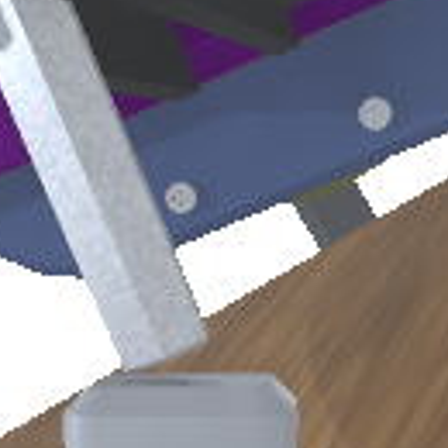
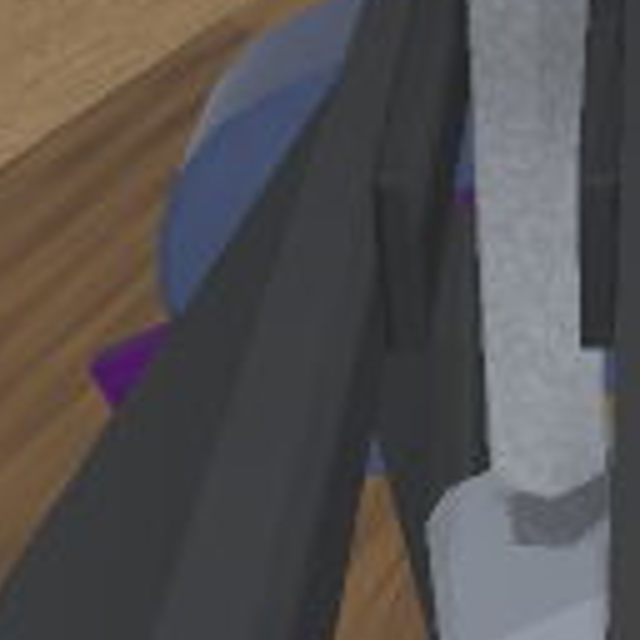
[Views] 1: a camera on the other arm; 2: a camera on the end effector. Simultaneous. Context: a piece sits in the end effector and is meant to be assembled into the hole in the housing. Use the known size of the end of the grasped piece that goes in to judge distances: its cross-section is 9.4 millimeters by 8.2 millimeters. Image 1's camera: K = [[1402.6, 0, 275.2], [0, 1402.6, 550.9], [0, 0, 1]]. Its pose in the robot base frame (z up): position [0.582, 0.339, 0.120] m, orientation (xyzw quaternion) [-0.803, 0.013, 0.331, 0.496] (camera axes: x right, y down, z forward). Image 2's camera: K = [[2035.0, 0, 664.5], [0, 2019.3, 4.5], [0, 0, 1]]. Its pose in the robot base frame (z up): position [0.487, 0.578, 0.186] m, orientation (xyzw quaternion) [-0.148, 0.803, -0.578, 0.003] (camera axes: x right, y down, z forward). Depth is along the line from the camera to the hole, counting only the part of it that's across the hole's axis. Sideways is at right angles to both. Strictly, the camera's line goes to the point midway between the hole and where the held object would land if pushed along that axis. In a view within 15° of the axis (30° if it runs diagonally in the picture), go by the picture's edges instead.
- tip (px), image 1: (170,357)
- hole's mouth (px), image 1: (170,381)
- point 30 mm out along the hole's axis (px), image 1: (165,45)
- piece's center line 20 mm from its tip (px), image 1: (81,148)
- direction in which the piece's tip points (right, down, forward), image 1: [0.38, 0.90, 0.22]
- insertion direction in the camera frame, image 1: [0.00, 0.98, 0.20]
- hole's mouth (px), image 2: (563,499)
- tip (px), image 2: (546,463)
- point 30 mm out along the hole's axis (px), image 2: (386,209)
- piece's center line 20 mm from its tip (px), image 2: (537,240)
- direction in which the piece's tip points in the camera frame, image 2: [0.00, 0.89, 0.45]
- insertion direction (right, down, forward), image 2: [0.37, 0.78, 0.51]
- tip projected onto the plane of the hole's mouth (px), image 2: (558,483)
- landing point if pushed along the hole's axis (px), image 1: (170,383)
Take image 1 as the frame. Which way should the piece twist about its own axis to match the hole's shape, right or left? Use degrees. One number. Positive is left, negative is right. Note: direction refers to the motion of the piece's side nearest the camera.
-0.8
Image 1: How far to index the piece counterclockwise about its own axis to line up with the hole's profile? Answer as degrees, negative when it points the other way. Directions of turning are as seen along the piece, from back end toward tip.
0.8
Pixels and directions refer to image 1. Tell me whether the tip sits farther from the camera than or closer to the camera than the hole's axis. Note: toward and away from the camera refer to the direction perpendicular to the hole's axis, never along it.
closer
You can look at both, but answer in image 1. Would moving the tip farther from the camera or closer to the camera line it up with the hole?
farther
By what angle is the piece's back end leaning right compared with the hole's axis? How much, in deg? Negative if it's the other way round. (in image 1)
-22.4
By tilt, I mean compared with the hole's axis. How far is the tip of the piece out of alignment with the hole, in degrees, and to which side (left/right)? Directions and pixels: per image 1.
22.4 degrees, right
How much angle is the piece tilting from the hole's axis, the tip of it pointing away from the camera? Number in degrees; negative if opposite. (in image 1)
0.8
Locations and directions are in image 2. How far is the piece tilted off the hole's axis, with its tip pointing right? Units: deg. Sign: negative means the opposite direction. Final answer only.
-22.2
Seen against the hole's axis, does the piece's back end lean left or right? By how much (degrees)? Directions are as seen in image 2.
22.2° right
